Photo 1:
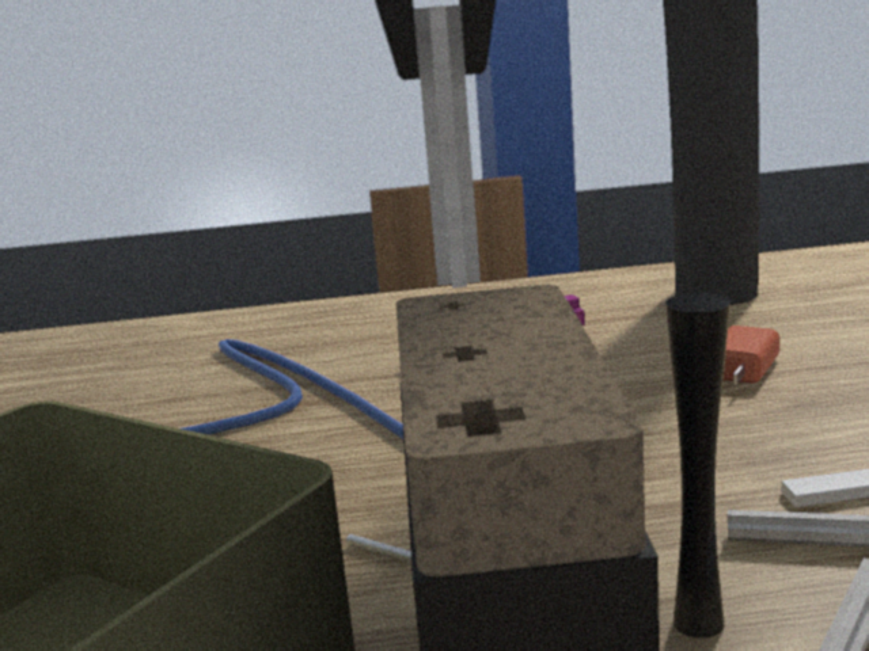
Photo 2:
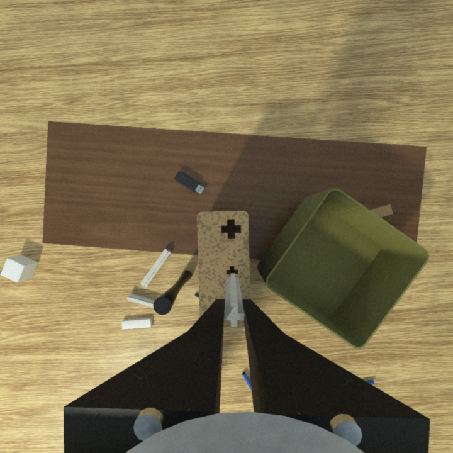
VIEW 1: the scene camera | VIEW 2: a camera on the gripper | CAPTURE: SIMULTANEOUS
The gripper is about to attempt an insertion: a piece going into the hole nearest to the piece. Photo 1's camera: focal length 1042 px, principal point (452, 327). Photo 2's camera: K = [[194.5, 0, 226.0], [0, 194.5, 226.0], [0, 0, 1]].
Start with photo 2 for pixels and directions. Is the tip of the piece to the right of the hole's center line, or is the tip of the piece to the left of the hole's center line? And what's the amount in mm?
0.0 mm
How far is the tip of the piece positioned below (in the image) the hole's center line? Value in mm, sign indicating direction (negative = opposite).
1.7
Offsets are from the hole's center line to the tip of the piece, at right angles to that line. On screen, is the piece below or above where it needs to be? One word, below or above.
below
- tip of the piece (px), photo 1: (458, 281)
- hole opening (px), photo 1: (464, 353)
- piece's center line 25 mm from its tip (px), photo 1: (451, 192)
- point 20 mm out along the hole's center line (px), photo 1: (459, 285)
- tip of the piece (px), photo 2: (232, 279)
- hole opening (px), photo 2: (232, 271)
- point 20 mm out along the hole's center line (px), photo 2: (232, 277)
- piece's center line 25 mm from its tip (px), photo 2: (232, 288)
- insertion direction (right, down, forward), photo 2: [0.02, -0.03, 1.00]
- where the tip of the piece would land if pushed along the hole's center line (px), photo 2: (232, 273)
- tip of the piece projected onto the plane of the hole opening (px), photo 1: (464, 351)
